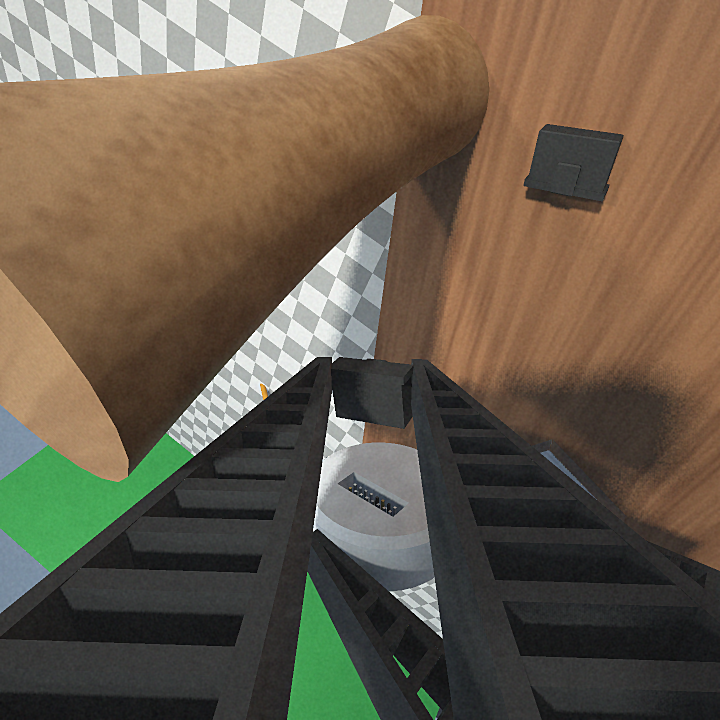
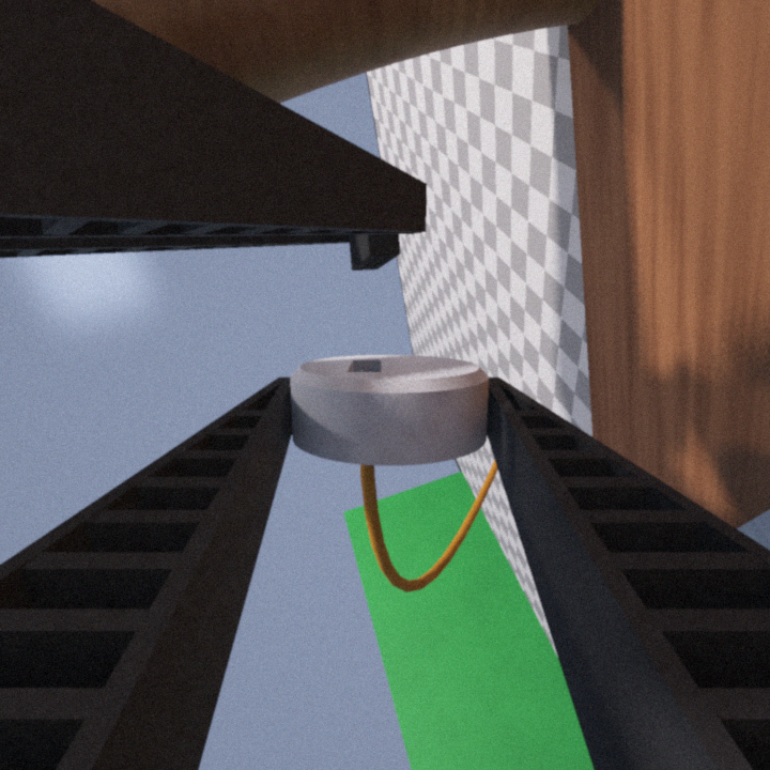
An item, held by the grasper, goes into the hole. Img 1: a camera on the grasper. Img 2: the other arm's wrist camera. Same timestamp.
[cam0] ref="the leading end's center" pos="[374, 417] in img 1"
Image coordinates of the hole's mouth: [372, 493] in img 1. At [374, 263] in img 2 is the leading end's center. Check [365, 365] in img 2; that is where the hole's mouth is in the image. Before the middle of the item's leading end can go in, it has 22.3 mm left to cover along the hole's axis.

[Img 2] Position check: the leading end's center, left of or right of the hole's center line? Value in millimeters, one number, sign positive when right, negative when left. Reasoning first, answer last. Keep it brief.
Leading end at [374, 263], hole at [365, 365]
Gap along the axis ≈ 22.3 mm
Pushed straight in, it lands at [374, 364]
Its miss has a component of 8.7 px right
Scale that way ≈ 4.43 px/mm
Offset = 8.7 / 4.43 = 2.0 mm
=> 2.0

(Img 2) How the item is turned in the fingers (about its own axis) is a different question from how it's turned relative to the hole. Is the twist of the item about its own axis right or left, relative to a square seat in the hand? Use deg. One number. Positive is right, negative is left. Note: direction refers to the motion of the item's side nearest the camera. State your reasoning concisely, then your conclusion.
Across its leading end, its midline runs from [359, 264] to [388, 263]
Square in the fingers, that would run from [362, 263] to [385, 264]
So it's rolled about 25° left
=> -25

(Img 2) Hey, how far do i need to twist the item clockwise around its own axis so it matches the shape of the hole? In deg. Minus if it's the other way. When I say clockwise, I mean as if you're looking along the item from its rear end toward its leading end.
15

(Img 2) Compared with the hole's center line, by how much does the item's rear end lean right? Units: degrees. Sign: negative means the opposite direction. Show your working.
Leading end at [374, 263]
10 mm back along its center line: [370, 217]
If it were straight, that would be at [374, 216]
The difference has a component of 3.6 px left
At about 4.61 px/mm, that's 3.6 / 4.61 = 0.8 mm
Its rear end leans asin(0.8 / 10) = 5° that way, so its leading end points right
=> -5

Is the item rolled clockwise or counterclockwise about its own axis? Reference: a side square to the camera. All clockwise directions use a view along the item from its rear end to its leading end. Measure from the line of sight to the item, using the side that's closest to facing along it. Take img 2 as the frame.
Counterclockwise

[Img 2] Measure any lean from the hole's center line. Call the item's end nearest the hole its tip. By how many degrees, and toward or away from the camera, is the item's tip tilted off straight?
5 degrees, toward the camera.

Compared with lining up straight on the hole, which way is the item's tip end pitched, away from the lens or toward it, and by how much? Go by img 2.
Toward the lens, 5°

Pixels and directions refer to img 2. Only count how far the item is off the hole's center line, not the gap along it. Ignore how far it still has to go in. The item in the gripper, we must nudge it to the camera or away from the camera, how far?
To the camera, 1.5 mm.

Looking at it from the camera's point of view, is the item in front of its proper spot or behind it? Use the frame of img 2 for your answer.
behind
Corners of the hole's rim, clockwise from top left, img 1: [337, 483], [353, 472], [409, 502], [393, 516]
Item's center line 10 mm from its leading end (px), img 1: [370, 382]
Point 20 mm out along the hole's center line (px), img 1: [374, 430]
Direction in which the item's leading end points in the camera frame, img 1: [0.10, 0.91, 0.40]
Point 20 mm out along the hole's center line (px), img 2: [365, 274]
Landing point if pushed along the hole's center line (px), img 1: [372, 487]
